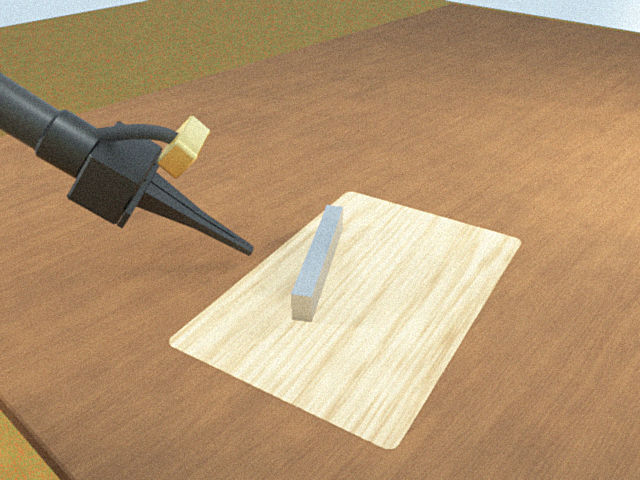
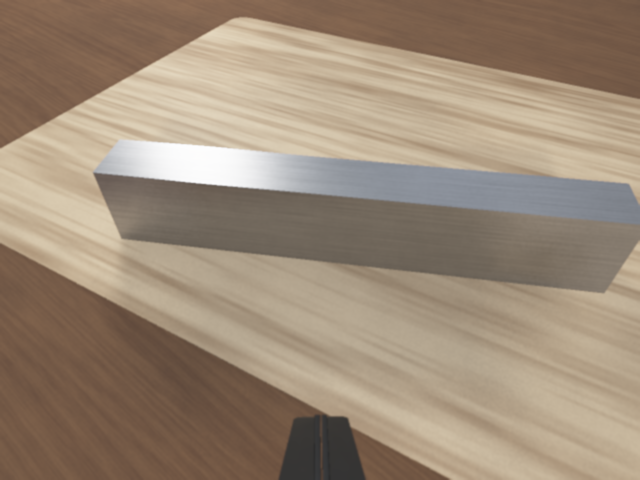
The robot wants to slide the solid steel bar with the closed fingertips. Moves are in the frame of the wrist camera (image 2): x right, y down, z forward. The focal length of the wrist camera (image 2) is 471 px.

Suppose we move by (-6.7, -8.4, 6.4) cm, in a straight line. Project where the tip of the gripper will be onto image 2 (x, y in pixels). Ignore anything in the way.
(137, 126)

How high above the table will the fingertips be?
2.8 cm

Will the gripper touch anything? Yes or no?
Yes
